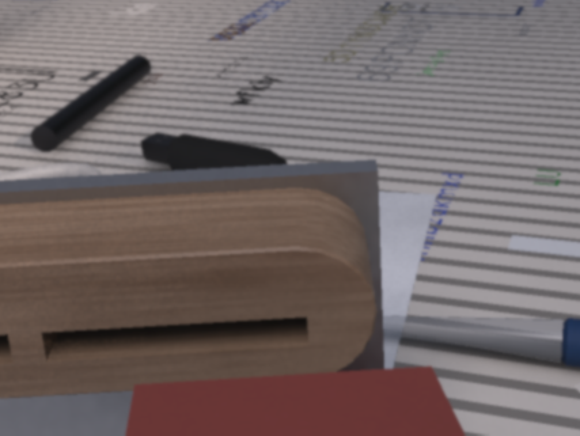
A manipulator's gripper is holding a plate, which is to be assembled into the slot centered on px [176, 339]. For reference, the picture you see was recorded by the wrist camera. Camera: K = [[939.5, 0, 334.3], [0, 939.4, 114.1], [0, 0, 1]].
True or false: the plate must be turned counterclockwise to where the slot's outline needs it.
True
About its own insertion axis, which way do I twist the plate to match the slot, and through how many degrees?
Counterclockwise, through 3.1 degrees.
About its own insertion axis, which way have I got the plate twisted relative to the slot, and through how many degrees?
Clockwise, through 3.1 degrees.
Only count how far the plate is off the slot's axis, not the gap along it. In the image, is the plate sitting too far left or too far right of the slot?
Right
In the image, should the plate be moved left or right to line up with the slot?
Left
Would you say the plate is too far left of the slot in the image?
No
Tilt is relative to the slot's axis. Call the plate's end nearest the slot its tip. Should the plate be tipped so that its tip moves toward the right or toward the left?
Its tip should move toward the right.
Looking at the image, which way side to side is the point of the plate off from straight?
Left
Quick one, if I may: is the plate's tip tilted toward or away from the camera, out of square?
Away
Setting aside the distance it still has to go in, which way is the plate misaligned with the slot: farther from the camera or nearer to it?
Nearer
